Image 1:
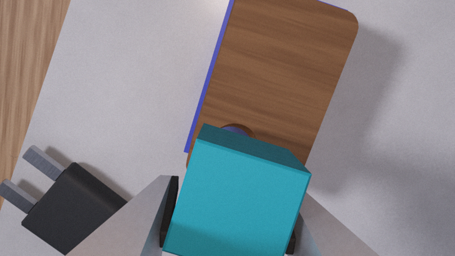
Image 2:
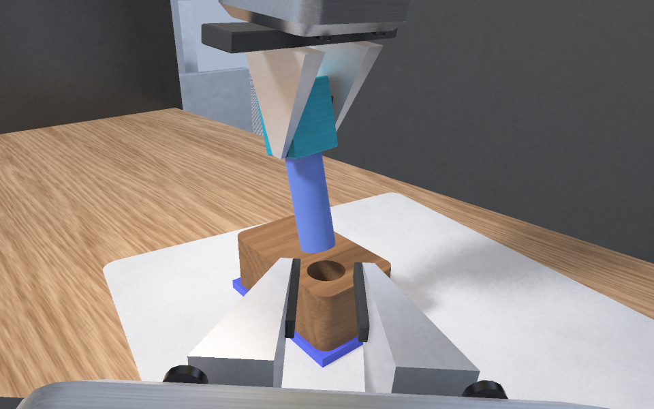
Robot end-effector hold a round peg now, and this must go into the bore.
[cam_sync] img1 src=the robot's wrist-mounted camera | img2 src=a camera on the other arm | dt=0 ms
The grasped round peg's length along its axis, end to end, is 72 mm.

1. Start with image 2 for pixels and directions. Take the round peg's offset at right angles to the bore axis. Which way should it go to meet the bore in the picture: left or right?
Right
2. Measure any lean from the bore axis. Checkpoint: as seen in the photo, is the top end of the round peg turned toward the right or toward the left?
left
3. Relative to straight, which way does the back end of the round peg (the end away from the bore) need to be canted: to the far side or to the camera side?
Camera side
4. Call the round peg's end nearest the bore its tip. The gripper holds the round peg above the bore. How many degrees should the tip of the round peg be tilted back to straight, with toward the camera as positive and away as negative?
-6.3°
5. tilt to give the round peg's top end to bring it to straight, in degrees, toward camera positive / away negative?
+6.3°
